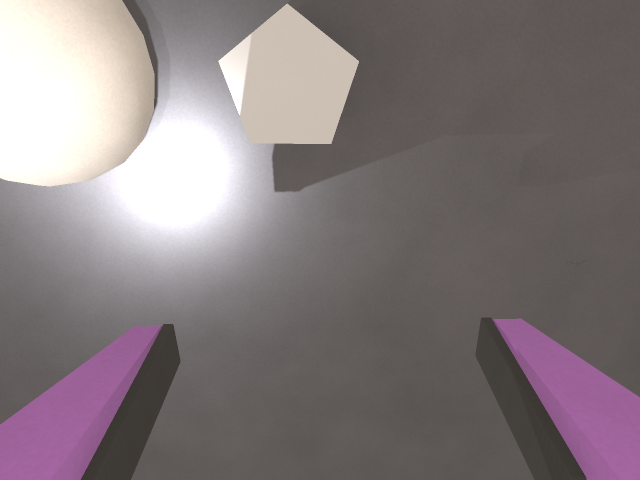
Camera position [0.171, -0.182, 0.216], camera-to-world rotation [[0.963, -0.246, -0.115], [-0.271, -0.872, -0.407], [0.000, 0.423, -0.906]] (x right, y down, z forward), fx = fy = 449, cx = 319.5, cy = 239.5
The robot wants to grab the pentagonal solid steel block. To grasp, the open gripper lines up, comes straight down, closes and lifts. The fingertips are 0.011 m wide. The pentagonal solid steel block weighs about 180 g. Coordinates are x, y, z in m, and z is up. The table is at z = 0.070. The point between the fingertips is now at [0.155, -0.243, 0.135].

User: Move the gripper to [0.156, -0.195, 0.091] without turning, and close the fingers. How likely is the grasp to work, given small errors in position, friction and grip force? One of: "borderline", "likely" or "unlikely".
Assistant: likely
